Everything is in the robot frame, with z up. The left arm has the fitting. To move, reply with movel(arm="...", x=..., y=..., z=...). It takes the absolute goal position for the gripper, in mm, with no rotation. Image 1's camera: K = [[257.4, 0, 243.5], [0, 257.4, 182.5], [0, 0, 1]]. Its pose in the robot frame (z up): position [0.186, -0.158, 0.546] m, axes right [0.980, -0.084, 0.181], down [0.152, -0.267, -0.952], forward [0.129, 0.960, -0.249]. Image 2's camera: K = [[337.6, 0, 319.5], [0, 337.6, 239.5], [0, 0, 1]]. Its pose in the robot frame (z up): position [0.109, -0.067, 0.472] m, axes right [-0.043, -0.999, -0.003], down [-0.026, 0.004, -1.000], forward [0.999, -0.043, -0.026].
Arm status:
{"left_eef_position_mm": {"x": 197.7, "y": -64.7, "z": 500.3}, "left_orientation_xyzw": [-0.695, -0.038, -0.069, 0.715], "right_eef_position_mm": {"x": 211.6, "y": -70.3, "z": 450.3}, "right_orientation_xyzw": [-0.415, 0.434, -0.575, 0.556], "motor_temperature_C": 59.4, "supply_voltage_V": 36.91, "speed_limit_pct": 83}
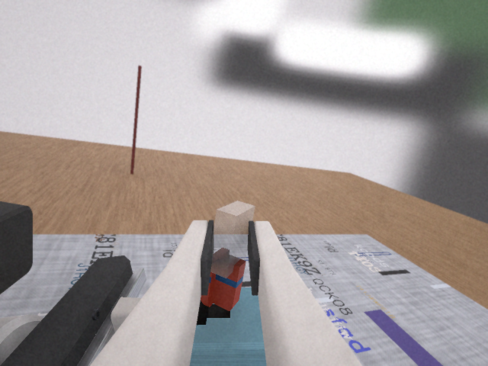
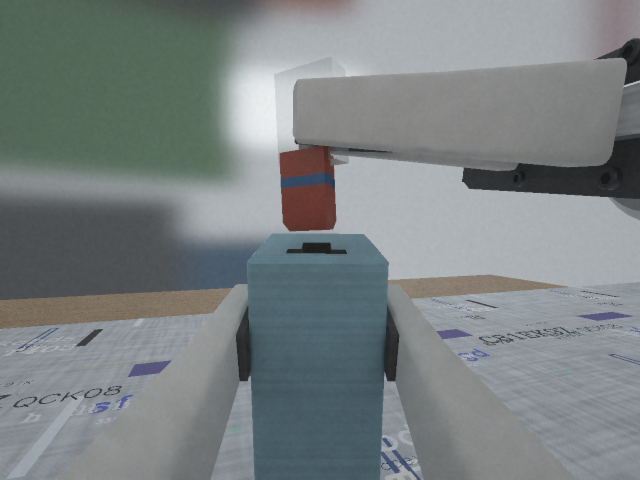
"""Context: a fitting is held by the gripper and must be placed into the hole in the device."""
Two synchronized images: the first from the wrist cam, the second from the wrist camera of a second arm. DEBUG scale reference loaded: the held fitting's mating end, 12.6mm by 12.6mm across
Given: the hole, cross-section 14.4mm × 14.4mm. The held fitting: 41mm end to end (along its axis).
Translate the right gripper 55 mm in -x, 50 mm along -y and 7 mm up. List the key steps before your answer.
Now at {"x": 211.6, "y": -70.3, "z": 450.3}
Move by {"x": -55.0, "y": -50.0, "z": 7.0}
x: 211.6 - 55.0 = 156.6
y: -70.3 - 50.0 = -120.3
z: 450.3 + 7.0 = 457.3
So: movel(arm="right", x=156.6, y=-120.3, z=457.3)
